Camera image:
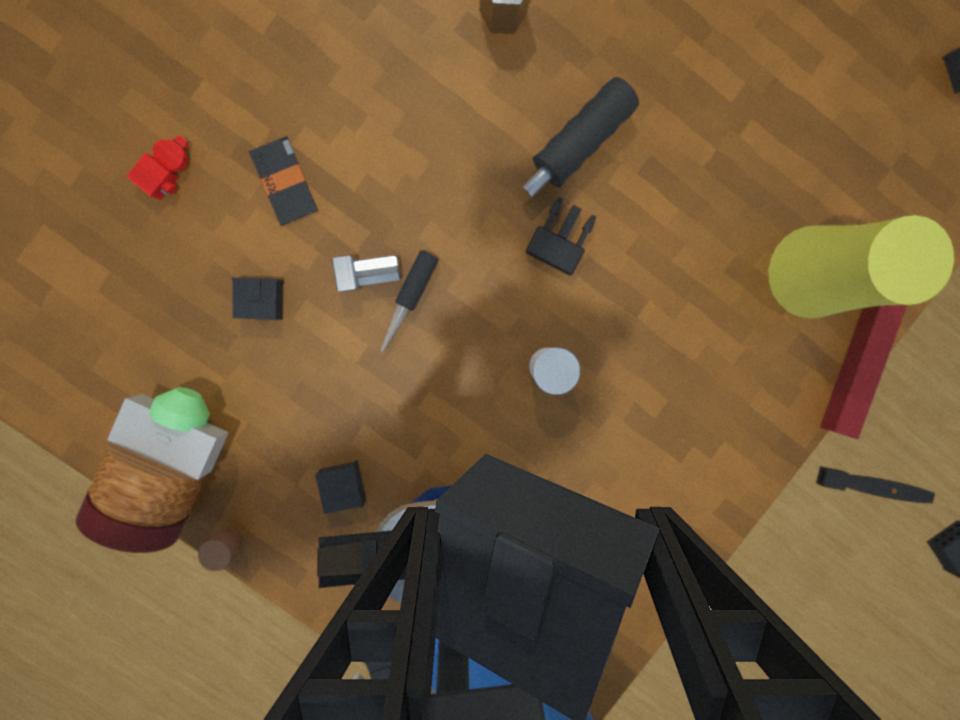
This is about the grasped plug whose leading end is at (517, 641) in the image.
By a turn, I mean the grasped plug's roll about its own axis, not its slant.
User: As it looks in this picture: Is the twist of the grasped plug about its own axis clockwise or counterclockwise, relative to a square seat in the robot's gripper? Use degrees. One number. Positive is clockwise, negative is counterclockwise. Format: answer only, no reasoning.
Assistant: +28
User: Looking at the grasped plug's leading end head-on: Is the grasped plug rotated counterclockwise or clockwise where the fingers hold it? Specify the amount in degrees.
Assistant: Counterclockwise, 28 deg
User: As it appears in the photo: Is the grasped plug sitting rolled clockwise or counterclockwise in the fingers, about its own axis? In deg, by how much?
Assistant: Clockwise, 28 deg
